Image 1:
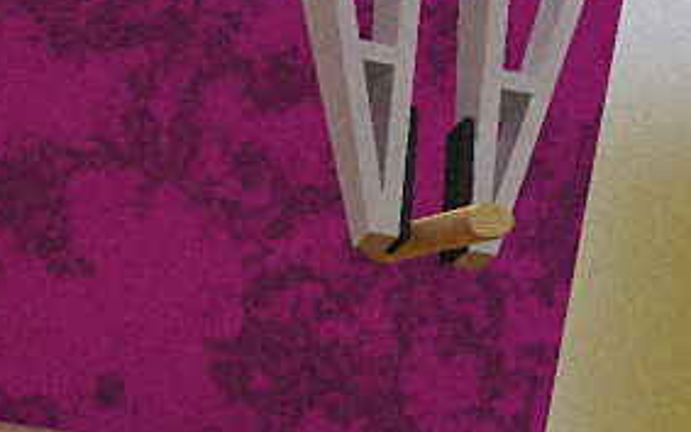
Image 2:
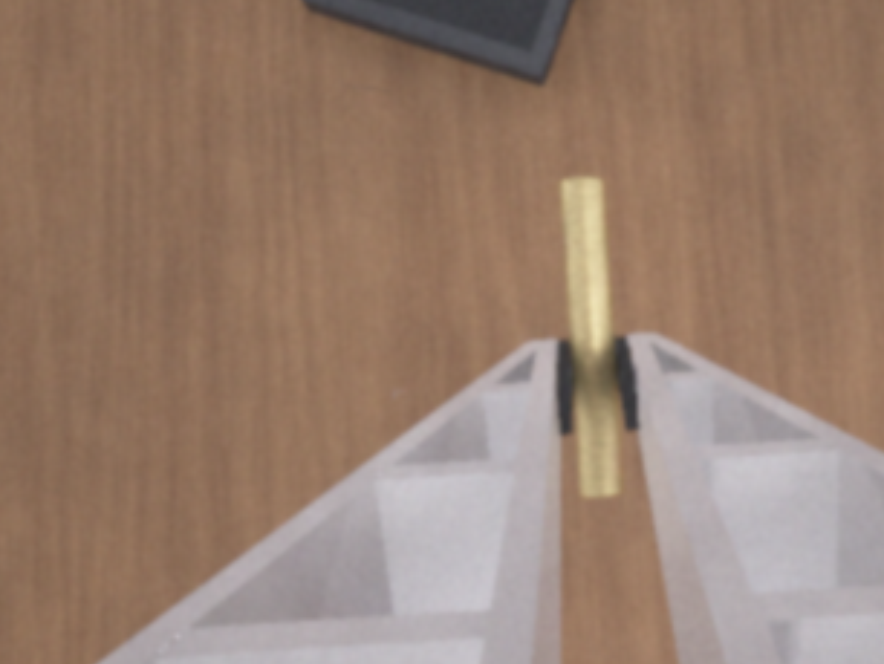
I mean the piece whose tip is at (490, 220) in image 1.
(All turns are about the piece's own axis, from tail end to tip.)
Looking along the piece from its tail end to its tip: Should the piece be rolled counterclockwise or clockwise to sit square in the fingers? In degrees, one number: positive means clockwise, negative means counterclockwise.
-12

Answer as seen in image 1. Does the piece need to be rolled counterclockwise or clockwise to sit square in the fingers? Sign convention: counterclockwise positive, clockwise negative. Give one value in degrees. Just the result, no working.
-12

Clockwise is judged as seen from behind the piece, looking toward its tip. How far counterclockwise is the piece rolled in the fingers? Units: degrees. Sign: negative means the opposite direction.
-12

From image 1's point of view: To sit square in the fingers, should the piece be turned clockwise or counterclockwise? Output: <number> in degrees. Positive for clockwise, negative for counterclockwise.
12
